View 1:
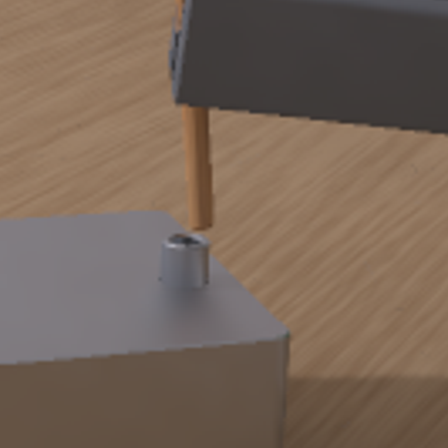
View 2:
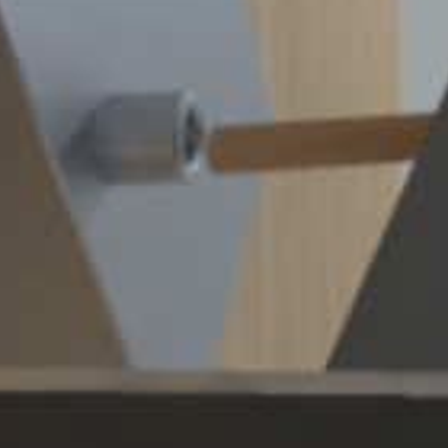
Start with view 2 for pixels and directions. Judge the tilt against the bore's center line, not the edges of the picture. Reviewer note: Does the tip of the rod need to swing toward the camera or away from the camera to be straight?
The tip needs to swing 6.0° away from the camera.
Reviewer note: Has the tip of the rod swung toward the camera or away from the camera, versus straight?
The tip has swung 6.0° toward the camera.
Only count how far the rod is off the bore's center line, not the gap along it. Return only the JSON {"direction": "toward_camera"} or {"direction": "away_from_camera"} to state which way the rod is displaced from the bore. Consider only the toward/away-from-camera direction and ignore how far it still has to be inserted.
{"direction": "toward_camera"}
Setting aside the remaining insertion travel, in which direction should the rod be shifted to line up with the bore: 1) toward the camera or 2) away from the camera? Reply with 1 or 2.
2
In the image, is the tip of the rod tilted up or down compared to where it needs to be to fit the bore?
down
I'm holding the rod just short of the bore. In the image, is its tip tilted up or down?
Down
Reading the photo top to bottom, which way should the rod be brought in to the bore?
Toward the top
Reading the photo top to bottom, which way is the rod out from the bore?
Toward the bottom
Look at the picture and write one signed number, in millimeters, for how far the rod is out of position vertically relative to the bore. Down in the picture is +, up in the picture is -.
+1.4 mm
